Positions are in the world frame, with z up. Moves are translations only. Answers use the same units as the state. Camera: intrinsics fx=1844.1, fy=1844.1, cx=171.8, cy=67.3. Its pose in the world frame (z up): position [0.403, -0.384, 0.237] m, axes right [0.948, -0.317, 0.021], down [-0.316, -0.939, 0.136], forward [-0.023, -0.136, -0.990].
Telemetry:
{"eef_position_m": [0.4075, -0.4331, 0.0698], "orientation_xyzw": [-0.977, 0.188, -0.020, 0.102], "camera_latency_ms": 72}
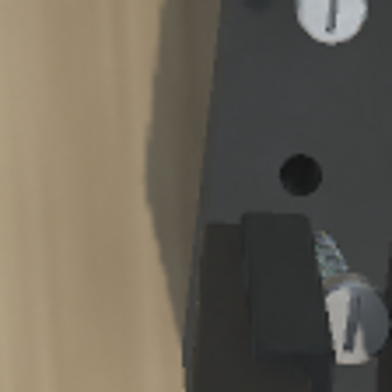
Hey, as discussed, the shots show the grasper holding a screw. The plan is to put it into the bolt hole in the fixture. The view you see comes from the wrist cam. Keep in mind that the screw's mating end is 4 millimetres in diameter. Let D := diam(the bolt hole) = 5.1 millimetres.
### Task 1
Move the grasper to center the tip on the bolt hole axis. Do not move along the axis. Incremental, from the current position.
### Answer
[0.0012, 0.0031, 0.0000]
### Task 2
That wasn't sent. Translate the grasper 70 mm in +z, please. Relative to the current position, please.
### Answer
[0.0000, 0.0000, 0.0700]
